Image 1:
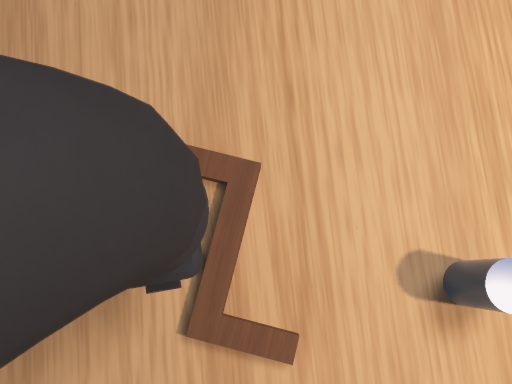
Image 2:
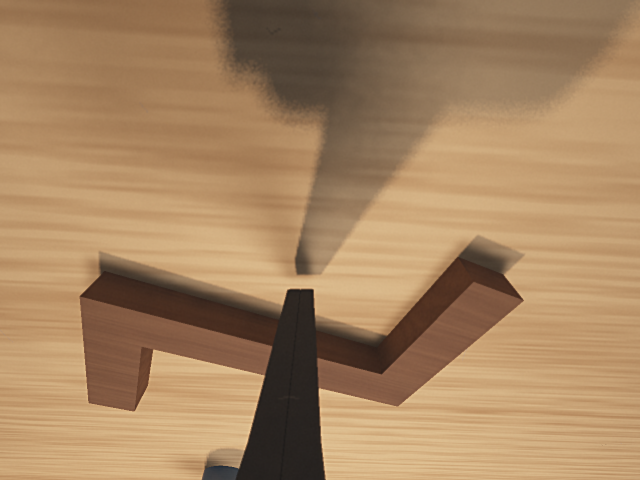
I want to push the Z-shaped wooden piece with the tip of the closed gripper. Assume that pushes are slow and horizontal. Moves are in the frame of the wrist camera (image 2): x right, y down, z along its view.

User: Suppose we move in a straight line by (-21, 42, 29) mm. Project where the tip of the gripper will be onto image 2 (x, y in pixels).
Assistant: (263, 366)

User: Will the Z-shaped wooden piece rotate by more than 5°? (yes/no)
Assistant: no

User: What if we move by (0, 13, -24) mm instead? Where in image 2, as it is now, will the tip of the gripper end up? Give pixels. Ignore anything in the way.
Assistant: (296, 348)
